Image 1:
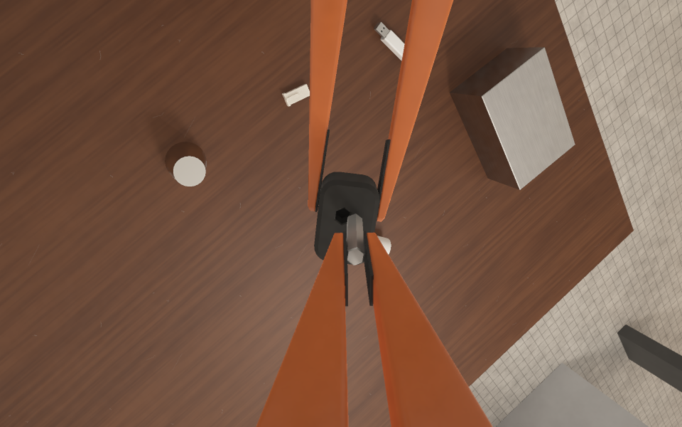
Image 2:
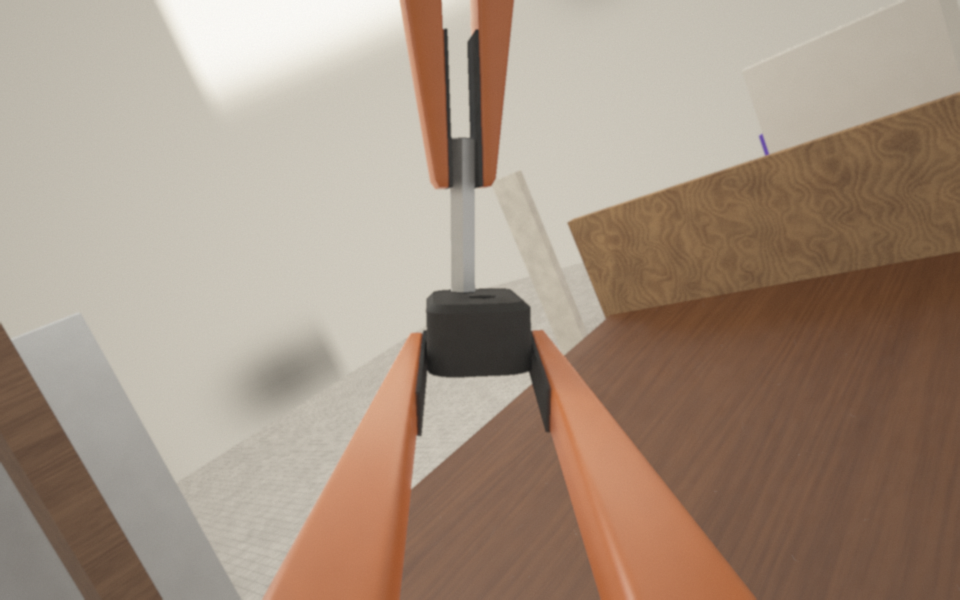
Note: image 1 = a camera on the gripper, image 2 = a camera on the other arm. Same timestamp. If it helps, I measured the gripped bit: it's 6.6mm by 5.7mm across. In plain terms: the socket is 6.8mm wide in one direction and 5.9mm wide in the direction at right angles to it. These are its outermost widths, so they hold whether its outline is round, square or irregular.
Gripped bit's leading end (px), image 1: (354, 221)
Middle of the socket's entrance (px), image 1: (343, 216)
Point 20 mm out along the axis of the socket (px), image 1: (343, 233)
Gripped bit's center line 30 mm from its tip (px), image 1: (355, 249)
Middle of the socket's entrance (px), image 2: (483, 296)
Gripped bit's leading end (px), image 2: (463, 292)
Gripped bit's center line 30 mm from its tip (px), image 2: (462, 164)
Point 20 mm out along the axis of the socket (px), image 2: (481, 212)
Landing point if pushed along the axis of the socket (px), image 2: (463, 296)
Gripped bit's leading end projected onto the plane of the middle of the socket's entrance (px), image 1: (354, 220)

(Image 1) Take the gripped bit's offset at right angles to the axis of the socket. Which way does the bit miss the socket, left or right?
right

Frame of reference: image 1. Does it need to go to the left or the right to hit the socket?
left

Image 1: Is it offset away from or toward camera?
Away
